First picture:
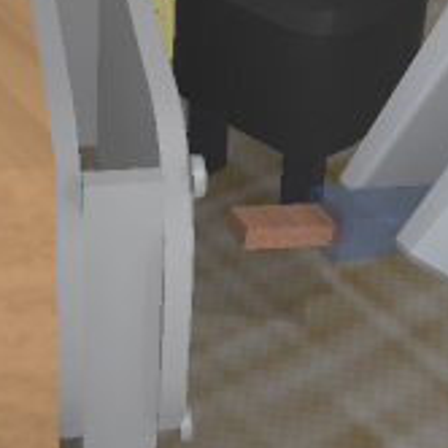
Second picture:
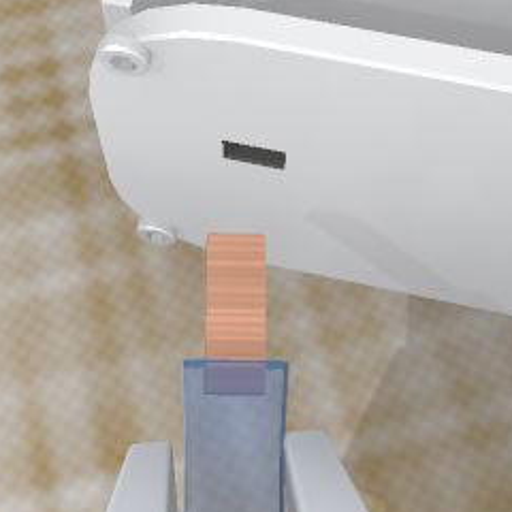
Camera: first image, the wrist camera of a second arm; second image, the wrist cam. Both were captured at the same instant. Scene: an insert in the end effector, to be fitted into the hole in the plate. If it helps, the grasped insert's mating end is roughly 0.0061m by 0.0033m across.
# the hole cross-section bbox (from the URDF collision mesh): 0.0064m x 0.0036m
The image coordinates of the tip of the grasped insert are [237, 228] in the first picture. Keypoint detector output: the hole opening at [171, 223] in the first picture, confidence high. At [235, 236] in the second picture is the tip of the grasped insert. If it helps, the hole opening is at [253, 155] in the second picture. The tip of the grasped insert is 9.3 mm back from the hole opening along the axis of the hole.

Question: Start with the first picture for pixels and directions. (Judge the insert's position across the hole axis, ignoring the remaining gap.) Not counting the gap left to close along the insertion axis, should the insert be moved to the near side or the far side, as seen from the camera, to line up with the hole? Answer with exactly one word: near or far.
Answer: near

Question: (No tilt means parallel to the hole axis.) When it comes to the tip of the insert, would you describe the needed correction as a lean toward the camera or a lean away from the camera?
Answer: Away

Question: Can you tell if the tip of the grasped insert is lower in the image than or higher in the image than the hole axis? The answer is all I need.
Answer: lower

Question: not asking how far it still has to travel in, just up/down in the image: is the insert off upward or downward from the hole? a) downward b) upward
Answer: a

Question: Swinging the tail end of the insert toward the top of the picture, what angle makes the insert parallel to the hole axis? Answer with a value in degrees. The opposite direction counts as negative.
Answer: 1

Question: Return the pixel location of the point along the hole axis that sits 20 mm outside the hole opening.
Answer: [313, 214]

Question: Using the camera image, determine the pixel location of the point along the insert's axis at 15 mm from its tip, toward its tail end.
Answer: [331, 223]

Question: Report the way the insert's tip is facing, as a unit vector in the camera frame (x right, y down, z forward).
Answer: [-0.89, 0.02, -0.45]

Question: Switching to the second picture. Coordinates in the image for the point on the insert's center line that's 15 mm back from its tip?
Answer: [234, 378]

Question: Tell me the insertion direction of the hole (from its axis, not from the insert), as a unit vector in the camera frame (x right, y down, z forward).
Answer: [0.23, -0.87, 0.44]

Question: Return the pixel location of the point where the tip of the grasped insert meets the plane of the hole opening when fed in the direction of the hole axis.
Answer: [254, 161]

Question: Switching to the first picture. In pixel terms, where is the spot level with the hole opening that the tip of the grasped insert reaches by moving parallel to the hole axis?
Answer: [170, 232]

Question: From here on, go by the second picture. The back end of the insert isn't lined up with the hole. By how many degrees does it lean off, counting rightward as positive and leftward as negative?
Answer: +13°

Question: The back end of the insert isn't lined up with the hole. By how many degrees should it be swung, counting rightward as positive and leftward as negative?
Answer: -13°

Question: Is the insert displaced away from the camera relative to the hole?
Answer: Yes

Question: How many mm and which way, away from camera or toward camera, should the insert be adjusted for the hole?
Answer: 1.5 mm toward the camera.
